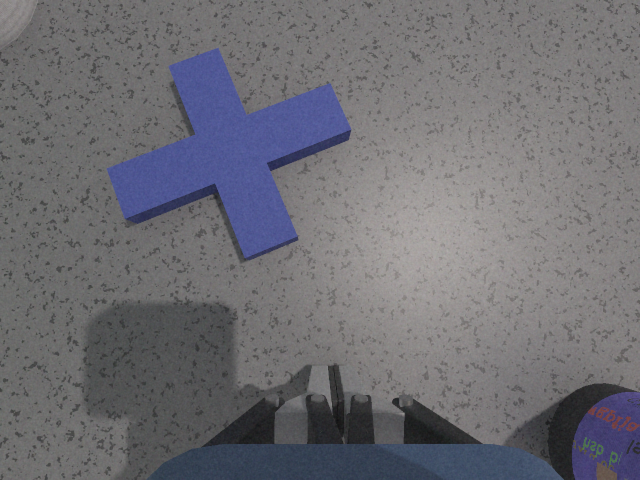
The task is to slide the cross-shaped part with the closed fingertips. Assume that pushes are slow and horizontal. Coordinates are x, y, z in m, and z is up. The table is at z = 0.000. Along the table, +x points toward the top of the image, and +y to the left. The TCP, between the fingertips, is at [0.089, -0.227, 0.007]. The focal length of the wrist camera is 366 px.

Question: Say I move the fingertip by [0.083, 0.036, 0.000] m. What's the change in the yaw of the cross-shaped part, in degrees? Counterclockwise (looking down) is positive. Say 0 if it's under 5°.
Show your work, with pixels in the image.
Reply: The push goes from [332, 380] to [253, 190].
In the image, it goes mostly up.
The center of mass is at [233, 153].
The push's line passes through the center of mass.
Pushing up, through the center of mass, slides it with almost no turn.
Answer: 0

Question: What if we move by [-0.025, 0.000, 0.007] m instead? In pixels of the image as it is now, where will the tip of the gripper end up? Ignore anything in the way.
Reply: [334, 449]

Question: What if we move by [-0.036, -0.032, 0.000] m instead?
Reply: [409, 470]

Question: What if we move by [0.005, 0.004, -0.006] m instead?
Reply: [322, 366]

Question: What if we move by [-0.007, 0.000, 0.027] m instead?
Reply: [337, 420]
